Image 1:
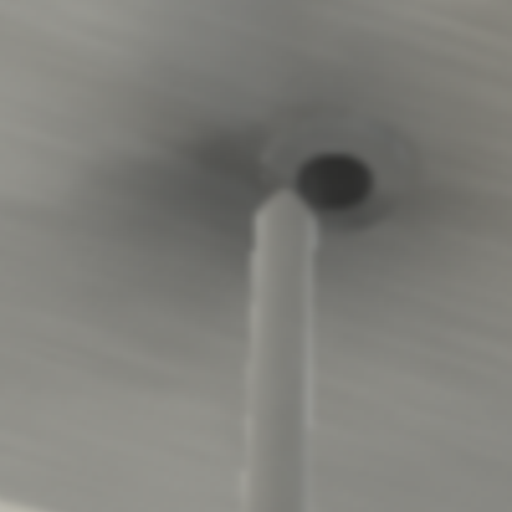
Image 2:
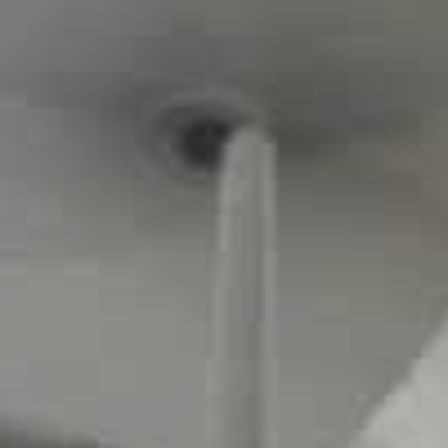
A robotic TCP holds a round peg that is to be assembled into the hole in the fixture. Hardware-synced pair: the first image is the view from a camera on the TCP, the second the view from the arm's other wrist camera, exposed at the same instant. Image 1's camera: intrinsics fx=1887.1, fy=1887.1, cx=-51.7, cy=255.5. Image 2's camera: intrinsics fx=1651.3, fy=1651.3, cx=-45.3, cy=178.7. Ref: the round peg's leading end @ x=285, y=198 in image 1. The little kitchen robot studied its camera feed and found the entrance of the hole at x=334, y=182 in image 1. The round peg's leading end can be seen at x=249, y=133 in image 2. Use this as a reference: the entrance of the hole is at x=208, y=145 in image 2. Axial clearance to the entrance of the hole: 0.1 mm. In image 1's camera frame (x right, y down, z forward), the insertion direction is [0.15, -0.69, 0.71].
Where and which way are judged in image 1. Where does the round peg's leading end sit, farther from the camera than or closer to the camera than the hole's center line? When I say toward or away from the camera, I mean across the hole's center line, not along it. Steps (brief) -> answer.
Image 1: tip at x=285, y=198, hole at x=334, y=182
Image 2: tip at x=249, y=133, hole at x=208, y=145
Let g be the gap along the axis, d the offset away from image 1's camera, and s the offset to the right in image 1
s ≈ -3.9 mm
In image 1 it looks 1.3 mm out along the axis: 0.67 g + 0.75 d + 0.01 s = 1.3
In image 2 it looks -1.3 mm out along the axis: 0.68 g - 0.73 d + 0.04 s = -1.3
Solving: g = 0.1 mm, d = 1.7 mm
So: Farther
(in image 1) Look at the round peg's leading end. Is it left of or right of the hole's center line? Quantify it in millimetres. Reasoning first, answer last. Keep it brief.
Tip at x=285, y=198, hole at x=334, y=182
Gap along the axis ≈ 0.1 mm
Pushed straight in, it lands at x=285, y=196
Its miss has a component of 48.7 px left
Scale that way ≈ 12.34 px/mm
Offset = 48.7 / 12.34 = 3.9 mm
So: Left, 3.9 mm
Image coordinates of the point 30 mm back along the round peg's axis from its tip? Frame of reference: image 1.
x=277, y=479
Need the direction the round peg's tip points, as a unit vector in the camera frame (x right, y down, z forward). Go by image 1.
[0.15, -0.69, 0.71]
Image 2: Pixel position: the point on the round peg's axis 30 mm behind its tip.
x=242, y=379
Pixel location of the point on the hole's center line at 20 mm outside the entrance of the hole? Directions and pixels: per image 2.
x=199, y=300
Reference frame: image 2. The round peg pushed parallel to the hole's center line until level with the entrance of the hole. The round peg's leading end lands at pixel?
x=249, y=132
